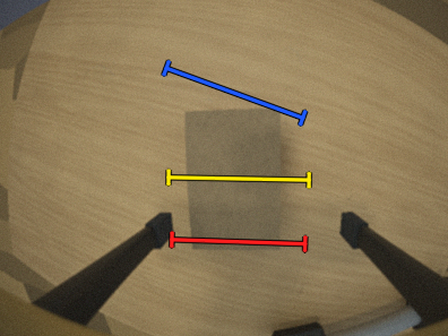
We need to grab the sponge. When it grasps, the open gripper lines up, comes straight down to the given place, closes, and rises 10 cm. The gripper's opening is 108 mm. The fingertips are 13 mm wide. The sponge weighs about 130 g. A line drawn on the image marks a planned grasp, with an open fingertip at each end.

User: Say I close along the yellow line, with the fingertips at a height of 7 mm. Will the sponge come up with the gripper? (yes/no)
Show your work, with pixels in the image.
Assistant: Open fingertips: [168, 177] and [309, 180]
Way in: clear.
The fingers overlap it by 20 mm from their tips.
Width at the pads: 62 mm
Once gripped, the pads press on it head-on.
Weight: about 130 g
Center of mass: [234, 180], 1 mm horizontally from the middle of where it's gripped
The pads can hold that.
Answer: yes
